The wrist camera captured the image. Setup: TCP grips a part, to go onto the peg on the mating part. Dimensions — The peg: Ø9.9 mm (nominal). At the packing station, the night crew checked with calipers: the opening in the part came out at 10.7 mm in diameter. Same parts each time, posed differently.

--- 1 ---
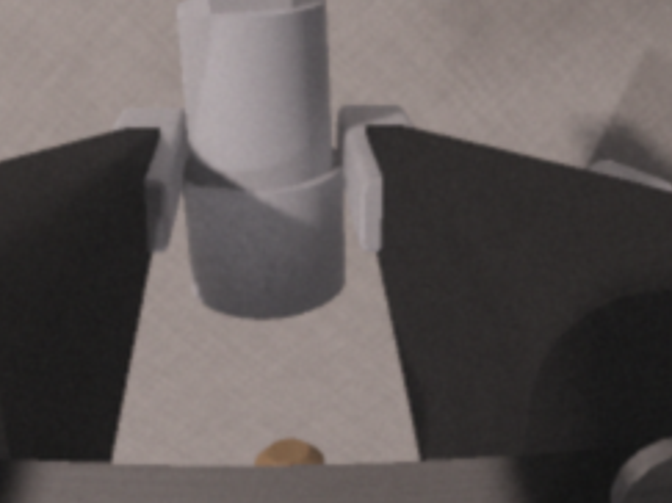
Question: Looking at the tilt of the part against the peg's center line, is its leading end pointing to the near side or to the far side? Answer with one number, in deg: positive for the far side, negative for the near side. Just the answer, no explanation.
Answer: 3
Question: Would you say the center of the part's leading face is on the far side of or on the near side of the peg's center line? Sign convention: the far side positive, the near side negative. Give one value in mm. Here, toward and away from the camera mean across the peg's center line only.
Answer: 4
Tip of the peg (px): (287, 450)

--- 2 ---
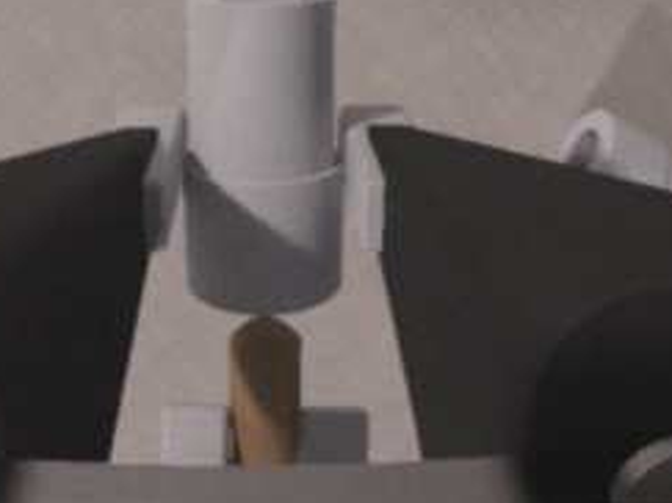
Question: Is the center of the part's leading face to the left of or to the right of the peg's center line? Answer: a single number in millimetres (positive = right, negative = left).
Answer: 0
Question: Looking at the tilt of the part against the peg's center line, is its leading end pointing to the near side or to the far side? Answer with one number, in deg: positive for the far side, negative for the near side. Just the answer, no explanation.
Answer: 0
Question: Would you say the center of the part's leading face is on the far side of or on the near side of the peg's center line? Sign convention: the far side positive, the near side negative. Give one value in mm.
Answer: 0
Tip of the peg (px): (264, 326)

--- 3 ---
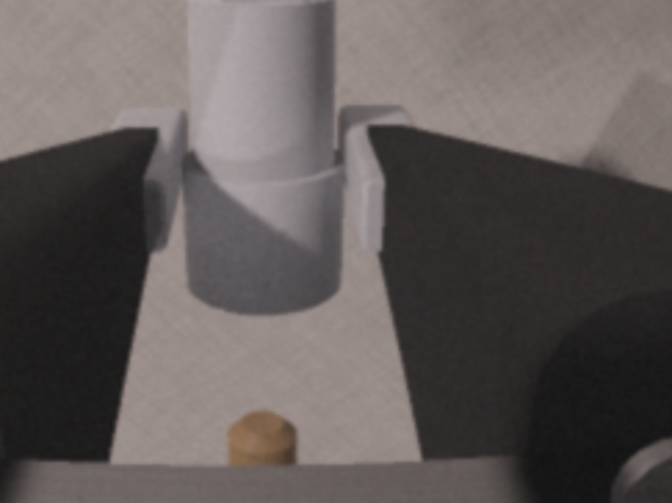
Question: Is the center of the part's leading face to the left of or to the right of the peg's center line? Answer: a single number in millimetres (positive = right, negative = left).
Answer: 0
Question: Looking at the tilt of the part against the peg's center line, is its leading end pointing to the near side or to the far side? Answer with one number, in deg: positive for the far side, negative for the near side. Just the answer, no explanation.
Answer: 0
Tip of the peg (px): (262, 422)

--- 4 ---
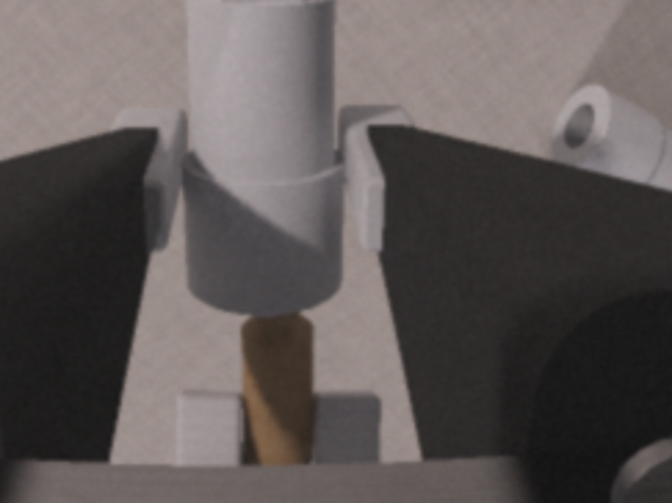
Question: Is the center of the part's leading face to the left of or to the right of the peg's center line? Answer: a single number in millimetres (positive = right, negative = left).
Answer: -2
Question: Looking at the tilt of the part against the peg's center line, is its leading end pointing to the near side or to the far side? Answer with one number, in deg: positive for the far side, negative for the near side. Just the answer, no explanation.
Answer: -3
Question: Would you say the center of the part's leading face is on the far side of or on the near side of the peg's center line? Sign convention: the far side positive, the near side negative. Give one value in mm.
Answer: -1
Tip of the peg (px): (277, 316)

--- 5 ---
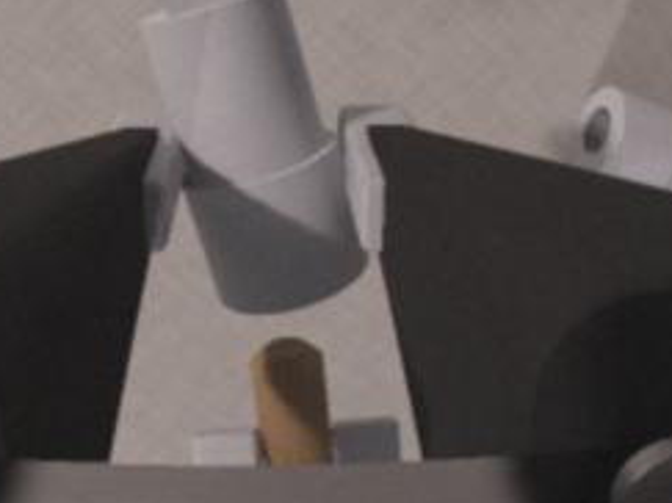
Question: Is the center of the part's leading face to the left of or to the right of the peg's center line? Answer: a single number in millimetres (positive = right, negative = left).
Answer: 2
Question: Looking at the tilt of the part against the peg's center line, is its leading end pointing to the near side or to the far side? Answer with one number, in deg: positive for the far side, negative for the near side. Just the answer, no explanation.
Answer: -1
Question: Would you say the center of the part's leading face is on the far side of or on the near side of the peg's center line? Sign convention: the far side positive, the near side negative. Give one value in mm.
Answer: 1
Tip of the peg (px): (284, 347)

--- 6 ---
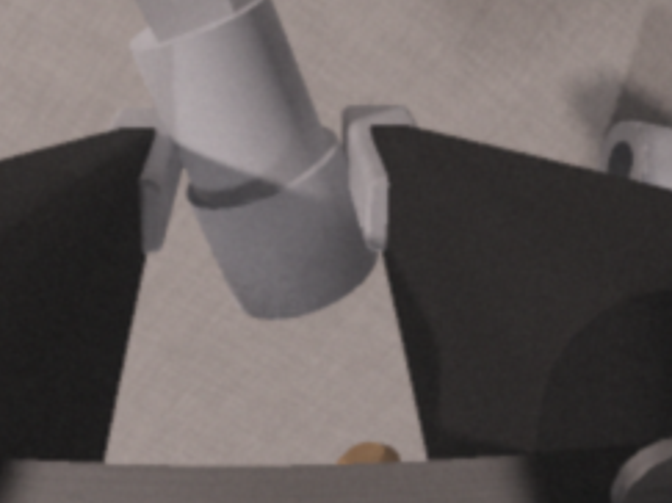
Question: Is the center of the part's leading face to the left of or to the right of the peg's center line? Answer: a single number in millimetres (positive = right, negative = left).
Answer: -1
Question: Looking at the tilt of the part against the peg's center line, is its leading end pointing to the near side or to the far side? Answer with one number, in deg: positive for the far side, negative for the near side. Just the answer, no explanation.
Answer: 4
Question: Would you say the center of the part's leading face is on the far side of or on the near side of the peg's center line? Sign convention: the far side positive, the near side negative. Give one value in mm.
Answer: 1
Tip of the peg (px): (364, 454)

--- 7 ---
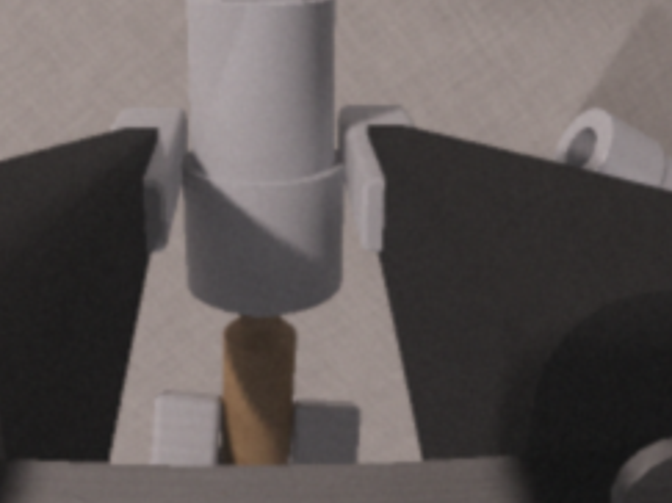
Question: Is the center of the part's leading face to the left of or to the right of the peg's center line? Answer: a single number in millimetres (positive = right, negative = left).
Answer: 0
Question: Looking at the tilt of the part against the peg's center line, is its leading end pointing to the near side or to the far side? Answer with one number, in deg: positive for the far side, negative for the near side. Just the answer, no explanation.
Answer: -2
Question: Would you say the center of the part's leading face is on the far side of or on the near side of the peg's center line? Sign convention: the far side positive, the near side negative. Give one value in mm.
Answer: 0
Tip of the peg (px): (260, 320)

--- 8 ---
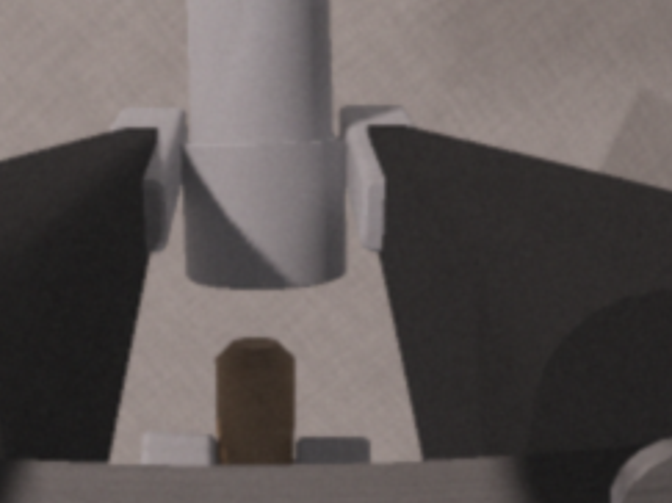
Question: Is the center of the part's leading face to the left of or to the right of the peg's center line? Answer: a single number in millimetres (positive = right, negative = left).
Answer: 1
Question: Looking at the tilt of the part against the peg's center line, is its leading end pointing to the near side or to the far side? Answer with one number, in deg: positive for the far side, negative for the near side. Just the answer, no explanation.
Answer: 0
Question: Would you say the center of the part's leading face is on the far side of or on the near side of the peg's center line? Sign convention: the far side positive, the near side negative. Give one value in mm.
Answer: 3
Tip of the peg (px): (254, 342)
